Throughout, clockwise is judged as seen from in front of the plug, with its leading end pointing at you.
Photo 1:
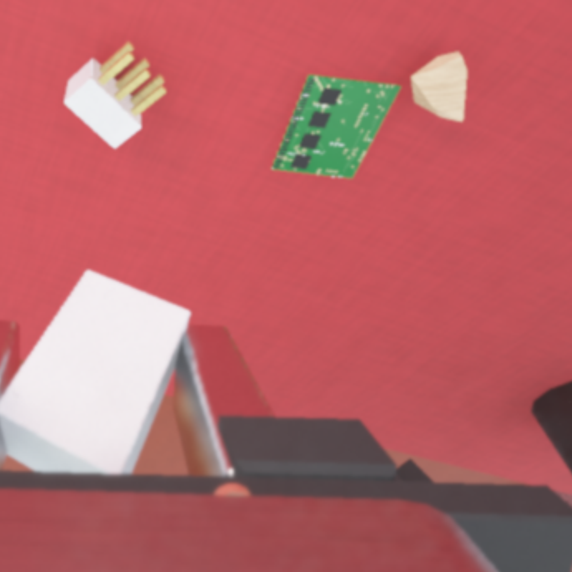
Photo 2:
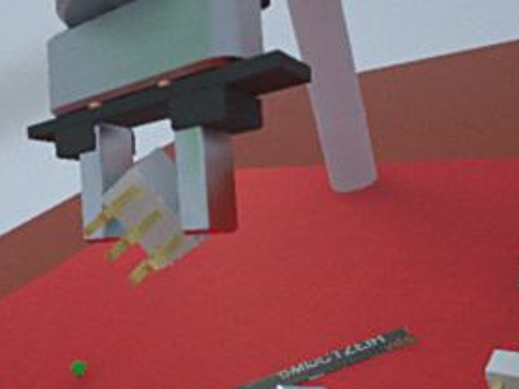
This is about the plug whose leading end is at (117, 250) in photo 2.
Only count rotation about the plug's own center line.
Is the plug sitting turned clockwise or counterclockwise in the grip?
Counterclockwise
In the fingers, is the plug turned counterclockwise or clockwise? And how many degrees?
25 deg counterclockwise
